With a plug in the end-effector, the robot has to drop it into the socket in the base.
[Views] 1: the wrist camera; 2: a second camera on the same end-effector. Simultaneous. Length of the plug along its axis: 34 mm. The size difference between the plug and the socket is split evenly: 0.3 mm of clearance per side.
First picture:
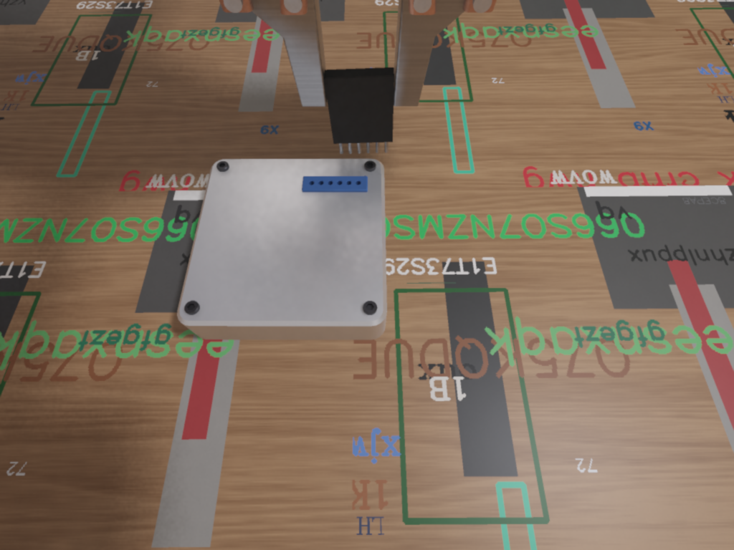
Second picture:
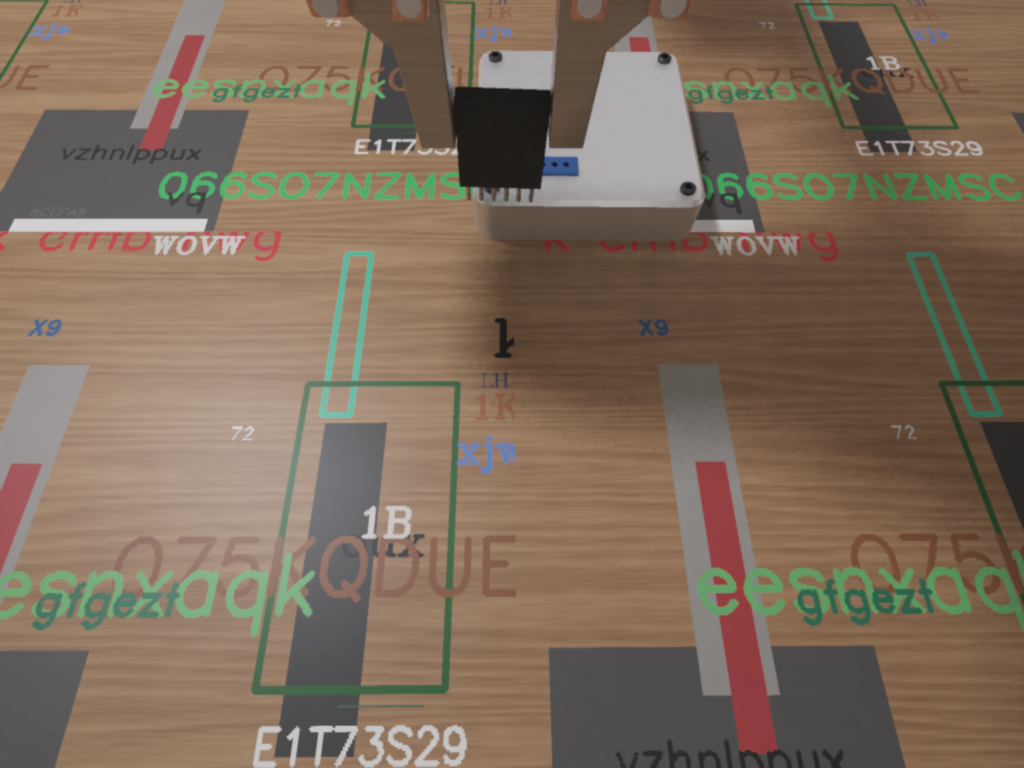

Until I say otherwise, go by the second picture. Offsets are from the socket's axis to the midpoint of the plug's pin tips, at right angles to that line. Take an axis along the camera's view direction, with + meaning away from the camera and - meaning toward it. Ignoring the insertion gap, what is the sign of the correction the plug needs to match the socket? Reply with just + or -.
+
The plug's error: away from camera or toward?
Toward the camera.
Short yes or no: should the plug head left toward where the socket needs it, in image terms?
No
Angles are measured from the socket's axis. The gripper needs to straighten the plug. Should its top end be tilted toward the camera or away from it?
away
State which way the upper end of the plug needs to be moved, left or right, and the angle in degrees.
Left, 2 degrees
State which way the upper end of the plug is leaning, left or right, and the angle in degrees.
Right, 2 degrees
